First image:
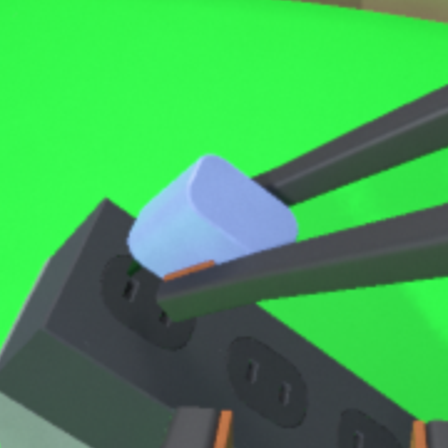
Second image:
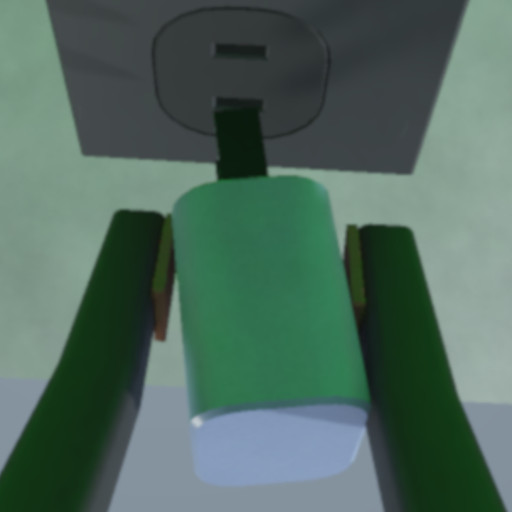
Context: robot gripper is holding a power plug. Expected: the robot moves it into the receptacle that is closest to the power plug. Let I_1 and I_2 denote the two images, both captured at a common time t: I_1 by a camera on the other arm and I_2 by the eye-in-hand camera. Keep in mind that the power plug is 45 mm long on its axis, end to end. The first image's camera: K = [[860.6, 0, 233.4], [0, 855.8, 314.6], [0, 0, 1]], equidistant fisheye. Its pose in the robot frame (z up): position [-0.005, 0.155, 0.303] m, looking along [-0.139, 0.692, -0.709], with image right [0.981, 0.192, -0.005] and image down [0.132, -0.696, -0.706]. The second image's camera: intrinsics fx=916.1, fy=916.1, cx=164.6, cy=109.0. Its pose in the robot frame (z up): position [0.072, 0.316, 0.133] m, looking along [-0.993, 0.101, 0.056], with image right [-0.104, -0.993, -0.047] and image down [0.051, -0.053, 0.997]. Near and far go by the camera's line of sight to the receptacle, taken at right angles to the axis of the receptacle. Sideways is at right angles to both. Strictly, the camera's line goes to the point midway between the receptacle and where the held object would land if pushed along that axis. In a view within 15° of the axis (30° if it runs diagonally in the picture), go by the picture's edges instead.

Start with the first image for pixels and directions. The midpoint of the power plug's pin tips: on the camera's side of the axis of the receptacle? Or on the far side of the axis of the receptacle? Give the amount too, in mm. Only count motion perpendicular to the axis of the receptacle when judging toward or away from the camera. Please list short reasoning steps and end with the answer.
The first image: tip at (150, 280), receptacle at (149, 301)
The second image: tip at (235, 135), receptacle at (239, 79)
Let g be the gap along the axis, d the offset away from the first image's camera, and s the offset downward in the first image
s ≈ -4.2 mm
In the first image it looks 4.2 mm out along the axis: 0.72 g + 0.69 d + 0.01 s = 4.2
In the second image it looks 0.0 mm across the axis (right is positive): -0.95 d + 0.3 s = 0.0
Solving: g = 7.2 mm, d = -1.3 mm
Answer: camera's side, 1.3 mm

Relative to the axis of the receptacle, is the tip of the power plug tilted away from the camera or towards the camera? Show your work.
If it were straight, the power plug would be seen about 47° from end-on
It's seen about 39° from end-on
Its back end leans 47 - 39 = 8° towards the camera, so its tip points away from the camera
Answer: away

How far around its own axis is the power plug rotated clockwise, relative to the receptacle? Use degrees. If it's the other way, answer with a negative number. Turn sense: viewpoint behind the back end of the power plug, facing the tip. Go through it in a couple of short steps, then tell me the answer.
Across its tip, its midline runs from (129, 265) to (171, 294)
Matched to the receptacle, that would run from (129, 265) to (170, 294)
So it's rolled about 1° counterclockwise
Answer: -1

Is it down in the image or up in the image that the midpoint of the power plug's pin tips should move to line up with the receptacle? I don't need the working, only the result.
down

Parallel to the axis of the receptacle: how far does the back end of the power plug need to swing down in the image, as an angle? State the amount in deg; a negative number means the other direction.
-4

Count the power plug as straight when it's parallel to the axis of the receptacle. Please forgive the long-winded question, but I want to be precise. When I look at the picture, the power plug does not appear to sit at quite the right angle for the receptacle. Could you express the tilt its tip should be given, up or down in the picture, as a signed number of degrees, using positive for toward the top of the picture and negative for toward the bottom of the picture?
-4°
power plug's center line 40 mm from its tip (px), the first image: (234, 218)
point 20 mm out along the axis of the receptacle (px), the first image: (189, 265)
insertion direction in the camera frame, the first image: [-0.61, 0.47, 0.64]
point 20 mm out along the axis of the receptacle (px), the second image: (231, 198)
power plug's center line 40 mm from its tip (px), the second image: (272, 410)
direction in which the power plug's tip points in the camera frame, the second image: [-0.07, -0.80, 0.59]
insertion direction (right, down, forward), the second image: [0.10, -0.81, 0.57]
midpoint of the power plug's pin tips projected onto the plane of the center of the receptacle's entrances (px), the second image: (238, 96)
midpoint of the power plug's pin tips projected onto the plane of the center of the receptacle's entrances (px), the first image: (136, 292)

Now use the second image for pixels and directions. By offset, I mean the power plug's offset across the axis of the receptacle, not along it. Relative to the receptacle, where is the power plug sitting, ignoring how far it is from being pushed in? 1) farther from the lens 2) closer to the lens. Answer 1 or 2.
1
